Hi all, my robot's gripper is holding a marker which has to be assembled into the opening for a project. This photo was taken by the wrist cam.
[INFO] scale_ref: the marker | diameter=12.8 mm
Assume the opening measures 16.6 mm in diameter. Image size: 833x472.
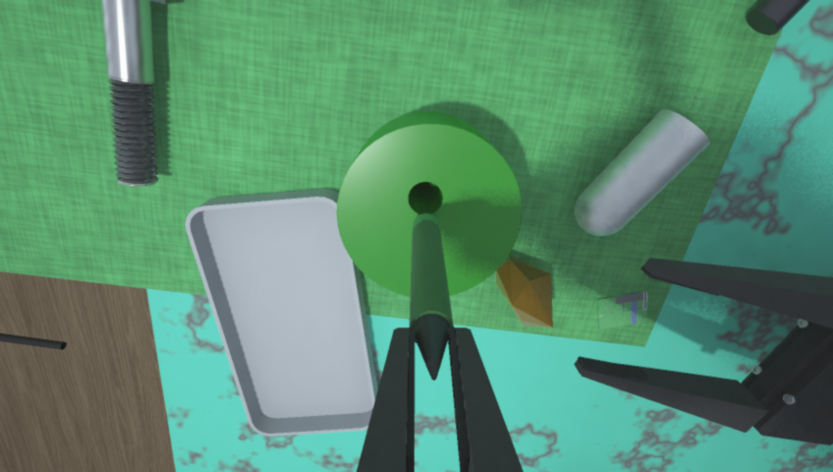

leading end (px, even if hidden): [425, 225]
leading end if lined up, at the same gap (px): [425, 204]
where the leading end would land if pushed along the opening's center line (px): [425, 219]
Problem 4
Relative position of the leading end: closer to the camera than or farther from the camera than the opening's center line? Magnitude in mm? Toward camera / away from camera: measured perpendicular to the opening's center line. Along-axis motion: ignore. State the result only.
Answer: farther, 10.6 mm
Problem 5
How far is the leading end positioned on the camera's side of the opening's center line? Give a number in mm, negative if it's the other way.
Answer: -10.6
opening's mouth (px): [425, 198]
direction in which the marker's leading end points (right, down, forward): [0.00, -0.39, 0.92]
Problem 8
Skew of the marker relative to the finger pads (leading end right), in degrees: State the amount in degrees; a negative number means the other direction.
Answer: 0
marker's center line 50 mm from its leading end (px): [428, 277]
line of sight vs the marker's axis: 21 deg
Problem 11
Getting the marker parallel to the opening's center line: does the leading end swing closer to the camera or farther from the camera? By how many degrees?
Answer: 0 deg
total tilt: 0 deg
